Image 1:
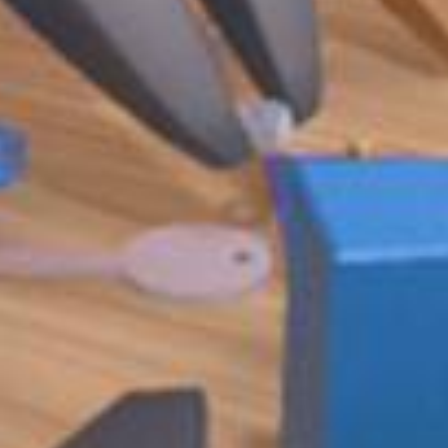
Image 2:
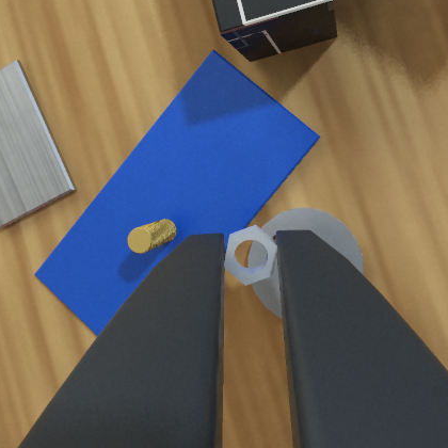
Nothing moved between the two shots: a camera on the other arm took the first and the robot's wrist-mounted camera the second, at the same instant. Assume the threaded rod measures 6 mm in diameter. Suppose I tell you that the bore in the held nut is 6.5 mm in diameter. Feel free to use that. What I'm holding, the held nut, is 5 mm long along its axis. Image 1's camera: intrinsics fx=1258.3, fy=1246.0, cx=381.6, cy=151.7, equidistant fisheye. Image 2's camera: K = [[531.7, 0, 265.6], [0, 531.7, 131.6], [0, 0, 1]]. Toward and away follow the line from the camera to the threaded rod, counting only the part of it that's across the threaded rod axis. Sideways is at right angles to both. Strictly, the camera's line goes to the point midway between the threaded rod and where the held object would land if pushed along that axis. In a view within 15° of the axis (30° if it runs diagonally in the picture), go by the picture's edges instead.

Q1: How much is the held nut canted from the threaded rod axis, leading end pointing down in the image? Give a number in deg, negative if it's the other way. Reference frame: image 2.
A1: -6

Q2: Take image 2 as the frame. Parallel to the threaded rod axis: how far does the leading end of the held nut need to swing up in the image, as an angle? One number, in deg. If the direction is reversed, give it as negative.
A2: -6

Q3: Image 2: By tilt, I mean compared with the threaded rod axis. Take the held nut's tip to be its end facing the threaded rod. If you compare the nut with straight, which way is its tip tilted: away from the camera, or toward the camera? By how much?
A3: Away from the camera, 10 degrees

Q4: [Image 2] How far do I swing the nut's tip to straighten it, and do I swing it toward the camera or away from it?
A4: 10°, toward the camera

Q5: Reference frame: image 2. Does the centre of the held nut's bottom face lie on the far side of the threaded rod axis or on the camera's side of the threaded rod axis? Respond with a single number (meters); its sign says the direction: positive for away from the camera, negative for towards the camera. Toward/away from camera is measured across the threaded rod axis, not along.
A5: -0.0232

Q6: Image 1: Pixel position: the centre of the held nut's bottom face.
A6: (262, 138)

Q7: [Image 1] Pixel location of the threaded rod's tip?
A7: (360, 140)

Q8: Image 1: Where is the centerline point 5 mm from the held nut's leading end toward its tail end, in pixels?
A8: (258, 114)

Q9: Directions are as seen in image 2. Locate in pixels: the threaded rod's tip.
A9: (139, 240)

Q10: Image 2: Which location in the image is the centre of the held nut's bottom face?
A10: (250, 251)

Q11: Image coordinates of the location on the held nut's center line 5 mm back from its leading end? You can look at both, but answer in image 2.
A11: (250, 256)

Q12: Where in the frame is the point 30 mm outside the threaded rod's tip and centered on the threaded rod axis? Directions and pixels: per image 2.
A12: (68, 268)

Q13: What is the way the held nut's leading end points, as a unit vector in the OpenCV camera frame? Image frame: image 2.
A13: [-0.04, 0.03, 1.00]

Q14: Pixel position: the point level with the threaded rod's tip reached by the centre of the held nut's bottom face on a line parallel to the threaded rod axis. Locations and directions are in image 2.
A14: (257, 245)

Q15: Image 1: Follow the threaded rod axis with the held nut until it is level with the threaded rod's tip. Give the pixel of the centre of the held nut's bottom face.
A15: (260, 177)

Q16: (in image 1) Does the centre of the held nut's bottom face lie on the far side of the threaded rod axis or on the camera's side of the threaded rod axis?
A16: Camera's side

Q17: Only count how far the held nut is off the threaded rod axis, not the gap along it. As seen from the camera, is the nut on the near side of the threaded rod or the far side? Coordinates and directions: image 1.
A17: near

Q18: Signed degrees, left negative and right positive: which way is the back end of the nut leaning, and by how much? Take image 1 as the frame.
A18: -8°
